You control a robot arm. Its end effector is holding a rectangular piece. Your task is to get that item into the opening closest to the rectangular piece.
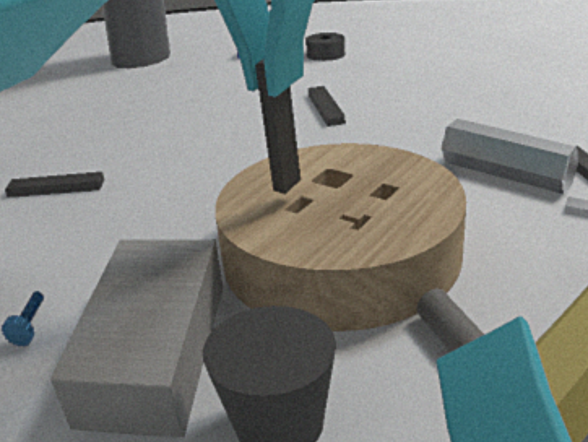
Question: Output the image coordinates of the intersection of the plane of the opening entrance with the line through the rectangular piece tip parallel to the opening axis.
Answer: [288, 201]
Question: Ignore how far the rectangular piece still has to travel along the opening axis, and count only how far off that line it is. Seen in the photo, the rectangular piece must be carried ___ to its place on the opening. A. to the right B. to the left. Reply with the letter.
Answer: A
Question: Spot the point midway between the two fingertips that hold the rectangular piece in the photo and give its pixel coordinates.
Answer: [275, 82]
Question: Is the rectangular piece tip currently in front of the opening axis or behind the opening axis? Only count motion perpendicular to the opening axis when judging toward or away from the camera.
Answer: Behind
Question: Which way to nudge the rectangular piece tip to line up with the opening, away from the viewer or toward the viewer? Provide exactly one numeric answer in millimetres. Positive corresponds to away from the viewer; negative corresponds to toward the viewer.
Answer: -3.8
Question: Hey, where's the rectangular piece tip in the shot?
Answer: [287, 186]
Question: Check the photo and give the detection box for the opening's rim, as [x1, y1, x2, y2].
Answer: [283, 196, 313, 213]
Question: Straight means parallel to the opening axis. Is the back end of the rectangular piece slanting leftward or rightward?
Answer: It slants leftward.
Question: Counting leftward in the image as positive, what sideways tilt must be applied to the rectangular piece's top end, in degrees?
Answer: -2.1°
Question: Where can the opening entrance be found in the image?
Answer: [298, 204]
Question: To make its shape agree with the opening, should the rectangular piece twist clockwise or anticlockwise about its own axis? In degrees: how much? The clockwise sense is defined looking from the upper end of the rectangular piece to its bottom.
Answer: 0.0°
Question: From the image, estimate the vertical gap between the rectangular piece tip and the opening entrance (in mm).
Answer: 7.2 mm
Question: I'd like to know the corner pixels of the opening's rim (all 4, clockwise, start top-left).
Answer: [283, 209], [300, 196], [313, 199], [296, 213]
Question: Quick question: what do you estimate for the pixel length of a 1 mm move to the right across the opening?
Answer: 2.3
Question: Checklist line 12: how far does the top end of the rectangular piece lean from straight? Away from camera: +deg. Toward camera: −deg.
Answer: -6.4°
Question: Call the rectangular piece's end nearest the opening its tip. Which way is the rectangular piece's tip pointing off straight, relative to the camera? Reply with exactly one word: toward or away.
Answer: away
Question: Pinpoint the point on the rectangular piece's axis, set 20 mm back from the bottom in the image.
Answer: [282, 148]
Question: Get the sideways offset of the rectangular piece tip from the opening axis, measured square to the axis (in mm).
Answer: 5.8 mm
